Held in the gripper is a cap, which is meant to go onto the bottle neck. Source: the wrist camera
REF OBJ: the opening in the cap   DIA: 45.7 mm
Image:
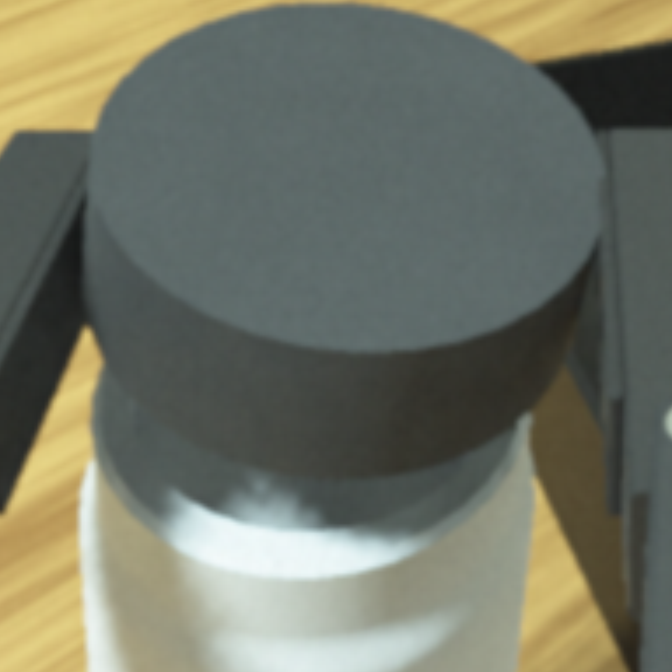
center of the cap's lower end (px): [336, 274]
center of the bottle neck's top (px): [315, 381]
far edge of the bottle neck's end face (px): [320, 240]
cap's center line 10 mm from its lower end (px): [348, 198]
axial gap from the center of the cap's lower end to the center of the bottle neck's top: 13 mm
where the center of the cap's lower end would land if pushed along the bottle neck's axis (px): [333, 371]
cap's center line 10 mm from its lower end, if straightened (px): [339, 194]
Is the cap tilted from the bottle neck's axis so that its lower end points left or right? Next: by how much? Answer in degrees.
5 degrees left
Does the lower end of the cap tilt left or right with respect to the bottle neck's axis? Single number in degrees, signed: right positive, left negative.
-5
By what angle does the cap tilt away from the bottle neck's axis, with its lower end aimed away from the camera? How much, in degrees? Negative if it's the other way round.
+3
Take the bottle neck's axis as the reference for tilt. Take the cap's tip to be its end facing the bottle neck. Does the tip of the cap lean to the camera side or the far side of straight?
It leans to the far side, by 3°.
